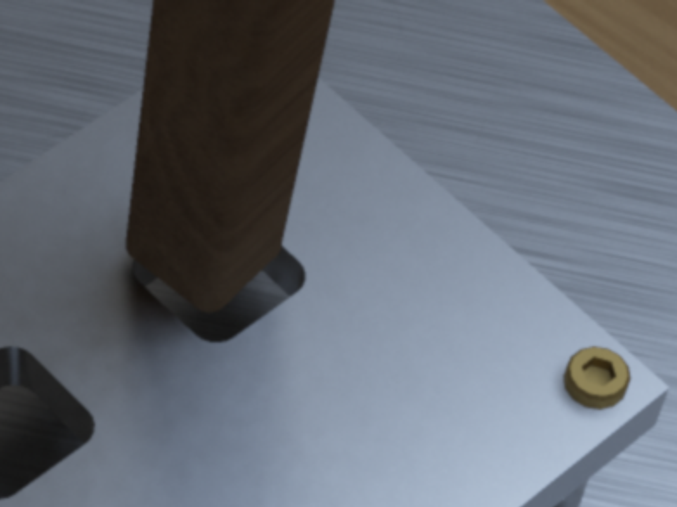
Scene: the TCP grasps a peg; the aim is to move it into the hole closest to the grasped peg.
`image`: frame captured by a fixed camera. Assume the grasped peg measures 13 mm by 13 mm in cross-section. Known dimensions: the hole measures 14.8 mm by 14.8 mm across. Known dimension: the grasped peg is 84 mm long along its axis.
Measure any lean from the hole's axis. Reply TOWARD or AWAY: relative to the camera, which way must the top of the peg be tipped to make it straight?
AWAY
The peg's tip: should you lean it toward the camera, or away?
toward
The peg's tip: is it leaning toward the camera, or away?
away
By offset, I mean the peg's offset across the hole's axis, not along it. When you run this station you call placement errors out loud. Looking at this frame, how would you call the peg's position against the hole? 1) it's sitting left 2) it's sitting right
1
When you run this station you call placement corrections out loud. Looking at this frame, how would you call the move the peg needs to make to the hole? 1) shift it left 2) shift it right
2
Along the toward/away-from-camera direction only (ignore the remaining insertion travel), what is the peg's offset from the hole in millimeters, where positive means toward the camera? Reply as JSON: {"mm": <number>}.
{"mm": -2}
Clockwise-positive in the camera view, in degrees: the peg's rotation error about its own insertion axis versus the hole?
-8°
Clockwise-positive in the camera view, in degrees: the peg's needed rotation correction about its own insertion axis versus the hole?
8°
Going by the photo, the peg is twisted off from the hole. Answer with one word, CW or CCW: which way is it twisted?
CCW
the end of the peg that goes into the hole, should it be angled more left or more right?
right
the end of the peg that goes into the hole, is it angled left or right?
left
